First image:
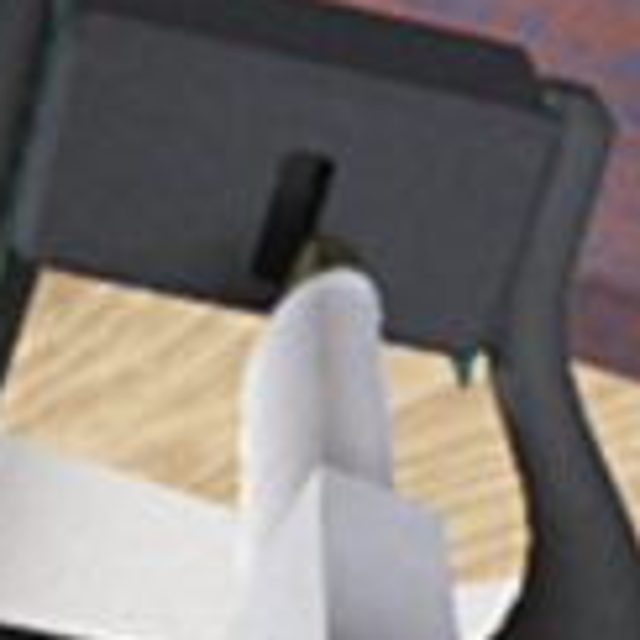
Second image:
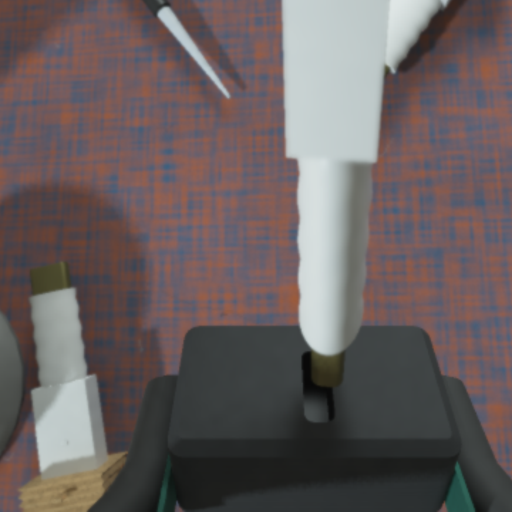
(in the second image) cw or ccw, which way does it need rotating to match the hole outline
ccw
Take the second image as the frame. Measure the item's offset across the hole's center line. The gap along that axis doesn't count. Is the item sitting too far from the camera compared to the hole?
No
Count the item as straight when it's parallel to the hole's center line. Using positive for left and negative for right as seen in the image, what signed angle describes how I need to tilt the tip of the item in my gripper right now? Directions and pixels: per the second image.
2°
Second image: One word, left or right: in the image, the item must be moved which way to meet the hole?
left
